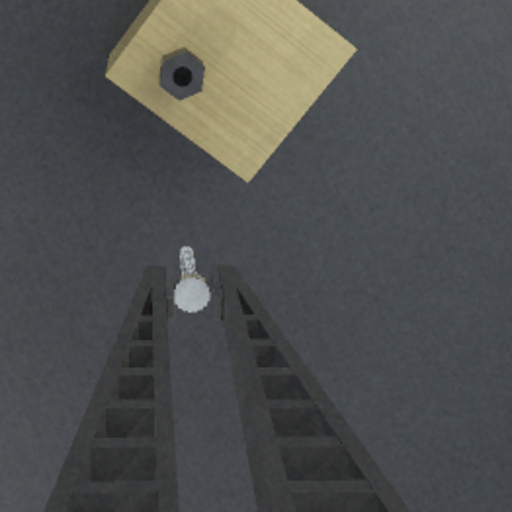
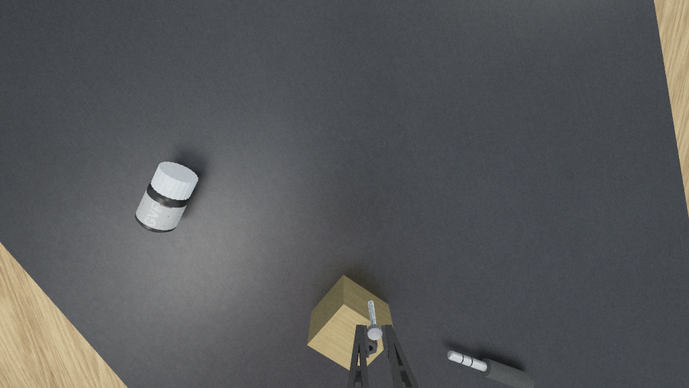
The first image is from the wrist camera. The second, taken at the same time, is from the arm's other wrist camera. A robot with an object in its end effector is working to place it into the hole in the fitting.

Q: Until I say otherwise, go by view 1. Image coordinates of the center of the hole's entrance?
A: (182,76)
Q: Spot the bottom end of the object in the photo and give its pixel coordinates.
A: (186,252)
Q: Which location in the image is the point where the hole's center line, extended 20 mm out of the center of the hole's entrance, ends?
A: (186,94)
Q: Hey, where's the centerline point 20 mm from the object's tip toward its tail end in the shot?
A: (190,287)
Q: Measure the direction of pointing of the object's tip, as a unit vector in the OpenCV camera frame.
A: [0.00, -0.32, 0.95]
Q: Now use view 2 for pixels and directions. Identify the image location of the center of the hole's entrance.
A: (369,348)
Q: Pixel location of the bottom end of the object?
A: (370,302)
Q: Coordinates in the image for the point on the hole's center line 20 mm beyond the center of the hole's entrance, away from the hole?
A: (372,376)
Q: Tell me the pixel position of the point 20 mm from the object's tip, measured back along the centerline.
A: (374,328)
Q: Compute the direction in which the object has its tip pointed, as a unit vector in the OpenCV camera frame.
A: [0.00, -0.31, 0.95]
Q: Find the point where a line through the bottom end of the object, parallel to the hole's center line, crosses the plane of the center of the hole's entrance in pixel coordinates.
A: (369,295)
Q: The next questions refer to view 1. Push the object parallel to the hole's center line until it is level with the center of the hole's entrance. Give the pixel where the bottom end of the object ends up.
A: (185,242)
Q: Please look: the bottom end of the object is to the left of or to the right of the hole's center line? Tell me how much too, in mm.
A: right, 1.0 mm
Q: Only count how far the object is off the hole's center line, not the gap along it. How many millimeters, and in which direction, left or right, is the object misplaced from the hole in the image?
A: 1.0 mm, right
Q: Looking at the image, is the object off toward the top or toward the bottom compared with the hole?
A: It's off toward the bottom of the image.
